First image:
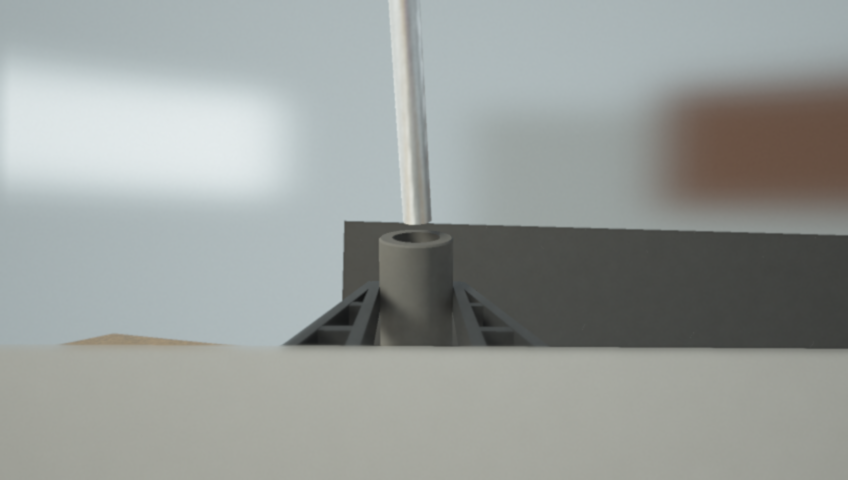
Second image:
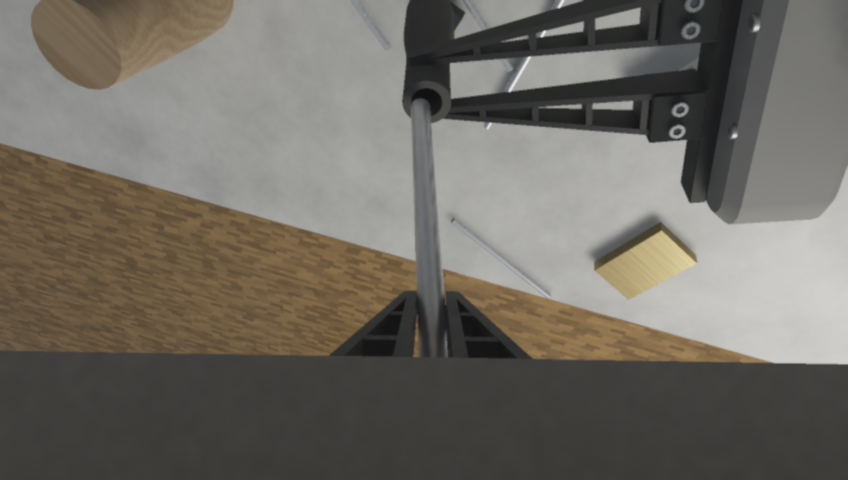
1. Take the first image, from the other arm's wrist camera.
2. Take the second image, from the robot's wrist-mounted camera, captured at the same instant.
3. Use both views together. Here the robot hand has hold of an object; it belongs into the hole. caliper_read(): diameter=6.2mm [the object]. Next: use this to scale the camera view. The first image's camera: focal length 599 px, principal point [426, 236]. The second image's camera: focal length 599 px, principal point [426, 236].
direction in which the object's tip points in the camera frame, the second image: [-0.04, -0.68, 0.73]
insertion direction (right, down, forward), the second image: [0.02, -0.64, 0.77]
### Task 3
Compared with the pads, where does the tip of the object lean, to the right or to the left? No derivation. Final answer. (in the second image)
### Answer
left
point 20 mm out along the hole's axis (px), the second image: [425, 134]
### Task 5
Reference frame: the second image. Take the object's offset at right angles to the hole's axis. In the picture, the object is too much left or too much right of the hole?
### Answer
Too much left
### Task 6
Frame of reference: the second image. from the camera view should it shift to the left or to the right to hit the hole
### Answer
to the right
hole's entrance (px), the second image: [426, 102]
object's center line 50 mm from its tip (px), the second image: [425, 207]
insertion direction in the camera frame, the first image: [0.00, 0.98, 0.22]
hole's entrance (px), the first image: [416, 237]
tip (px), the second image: [420, 107]
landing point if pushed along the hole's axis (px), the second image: [420, 102]
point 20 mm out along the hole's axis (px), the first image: [415, 142]
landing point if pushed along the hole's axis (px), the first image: [417, 235]
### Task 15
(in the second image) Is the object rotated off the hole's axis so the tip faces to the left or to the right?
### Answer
left
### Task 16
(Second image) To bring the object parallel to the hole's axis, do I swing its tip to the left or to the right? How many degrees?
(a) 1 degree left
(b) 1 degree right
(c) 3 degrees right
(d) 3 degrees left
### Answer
c
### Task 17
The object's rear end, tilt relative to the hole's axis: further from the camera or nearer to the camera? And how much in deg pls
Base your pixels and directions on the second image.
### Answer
further, 3 degrees
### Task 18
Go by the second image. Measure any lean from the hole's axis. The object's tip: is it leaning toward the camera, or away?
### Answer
toward
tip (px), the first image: [417, 220]
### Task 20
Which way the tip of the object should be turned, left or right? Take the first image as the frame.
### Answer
It should be turned to the left.
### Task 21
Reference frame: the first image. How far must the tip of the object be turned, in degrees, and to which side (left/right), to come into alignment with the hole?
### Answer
3 degrees, left
